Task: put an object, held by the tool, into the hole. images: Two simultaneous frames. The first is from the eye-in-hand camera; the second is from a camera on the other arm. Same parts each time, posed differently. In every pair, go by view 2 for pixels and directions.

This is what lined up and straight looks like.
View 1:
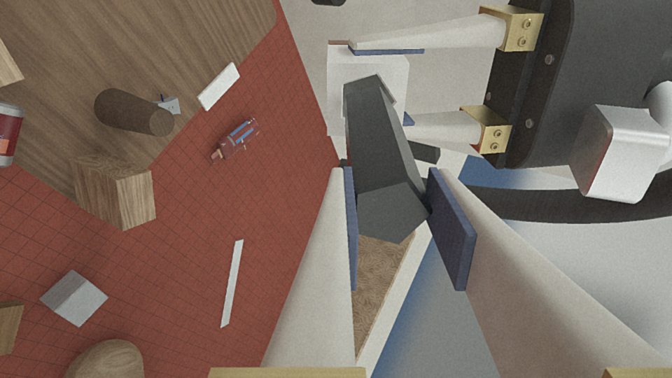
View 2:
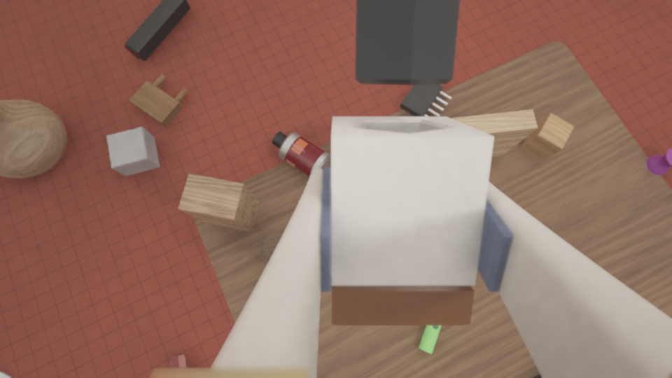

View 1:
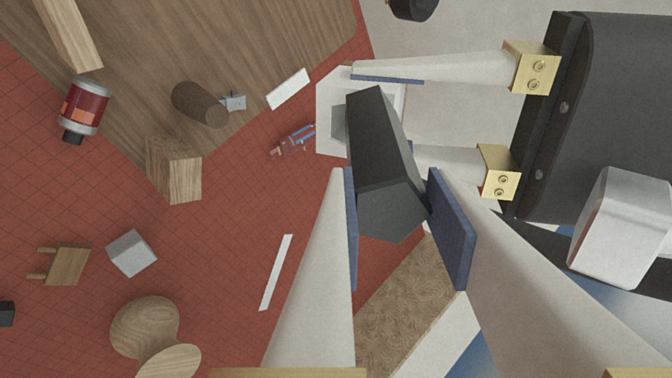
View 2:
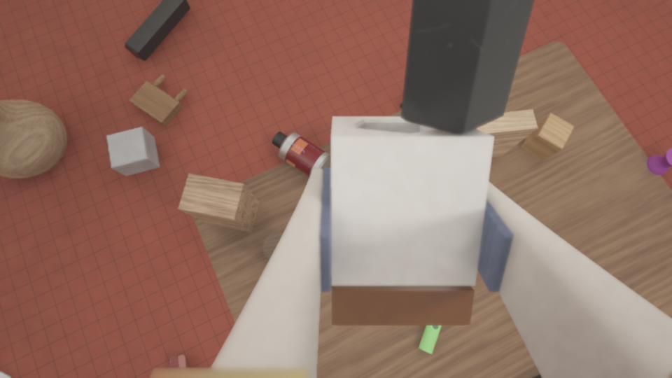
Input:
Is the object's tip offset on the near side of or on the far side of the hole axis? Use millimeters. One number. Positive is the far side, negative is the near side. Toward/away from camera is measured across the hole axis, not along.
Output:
-5
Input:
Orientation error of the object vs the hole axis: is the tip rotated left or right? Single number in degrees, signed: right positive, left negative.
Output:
-3
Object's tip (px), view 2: (447, 114)
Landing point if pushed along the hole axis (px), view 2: (445, 129)
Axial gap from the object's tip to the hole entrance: 4 mm

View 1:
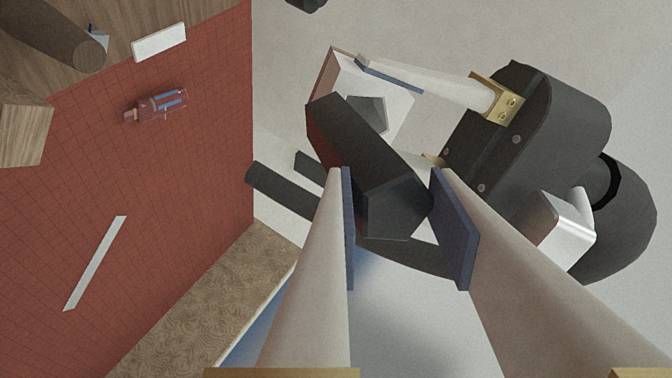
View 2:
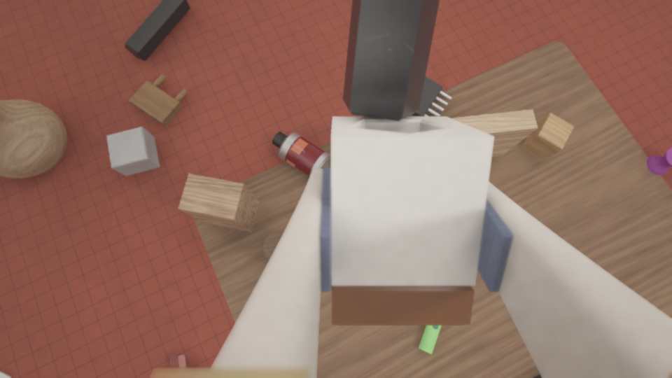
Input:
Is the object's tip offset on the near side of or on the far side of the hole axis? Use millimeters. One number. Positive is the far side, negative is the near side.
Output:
16
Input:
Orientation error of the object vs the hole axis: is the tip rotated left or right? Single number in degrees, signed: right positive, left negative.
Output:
-6
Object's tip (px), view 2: (378, 110)
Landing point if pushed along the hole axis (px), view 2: (378, 117)
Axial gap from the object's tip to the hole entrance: 2 mm

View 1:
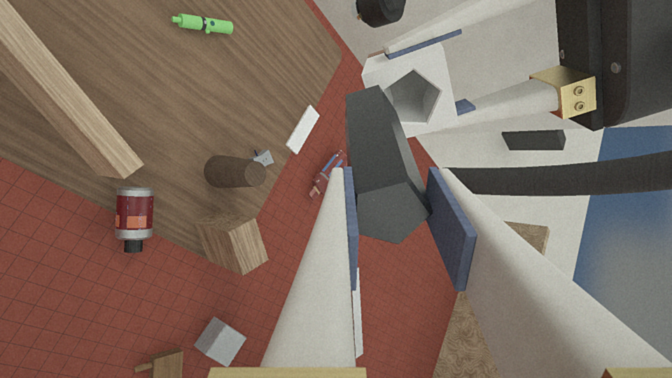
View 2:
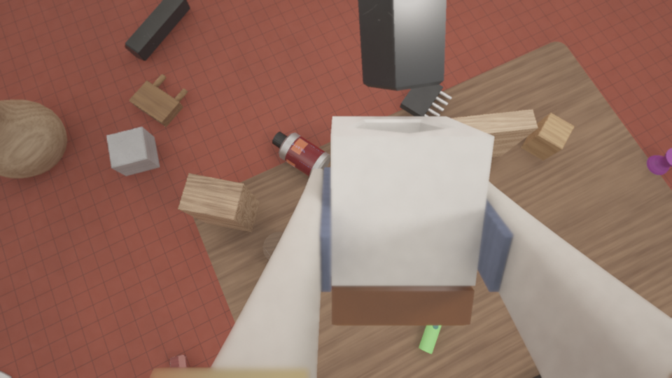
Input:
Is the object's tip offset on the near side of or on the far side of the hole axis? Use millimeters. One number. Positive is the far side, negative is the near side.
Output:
20
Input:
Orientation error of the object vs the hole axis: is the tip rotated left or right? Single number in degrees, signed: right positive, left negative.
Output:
4
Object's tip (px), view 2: (404, 83)
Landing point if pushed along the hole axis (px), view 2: (402, 116)
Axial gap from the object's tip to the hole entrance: 10 mm

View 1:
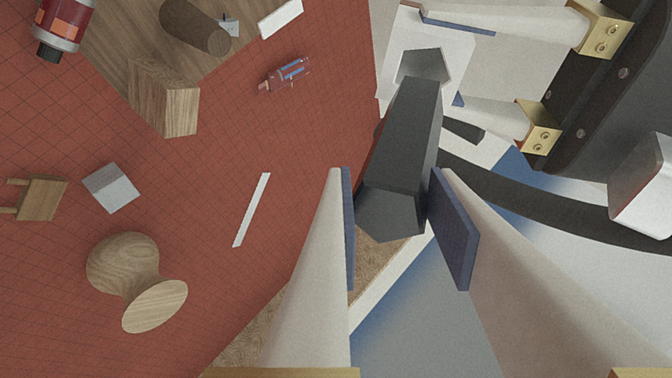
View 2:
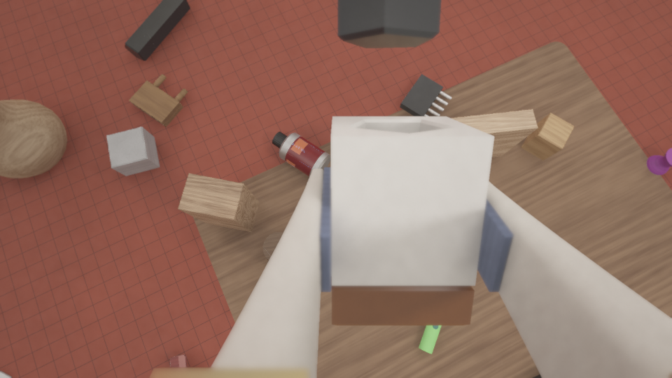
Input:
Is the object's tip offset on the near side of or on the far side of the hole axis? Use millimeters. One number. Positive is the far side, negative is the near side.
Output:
-1
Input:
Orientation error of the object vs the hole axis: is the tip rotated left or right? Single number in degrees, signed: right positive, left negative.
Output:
0
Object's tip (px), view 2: (388, 42)
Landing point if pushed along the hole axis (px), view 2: (384, 124)
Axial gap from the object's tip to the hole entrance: 21 mm

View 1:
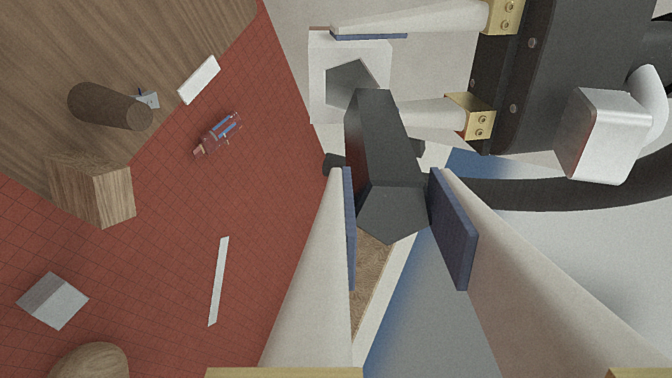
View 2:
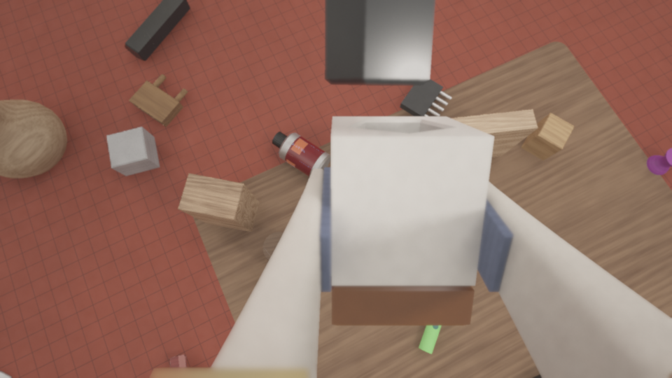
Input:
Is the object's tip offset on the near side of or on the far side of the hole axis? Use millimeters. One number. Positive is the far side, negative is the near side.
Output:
-10
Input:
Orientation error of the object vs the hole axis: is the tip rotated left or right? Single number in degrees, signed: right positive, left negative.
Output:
0
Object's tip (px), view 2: (378, 84)
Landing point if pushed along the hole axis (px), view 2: (377, 129)
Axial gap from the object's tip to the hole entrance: 11 mm
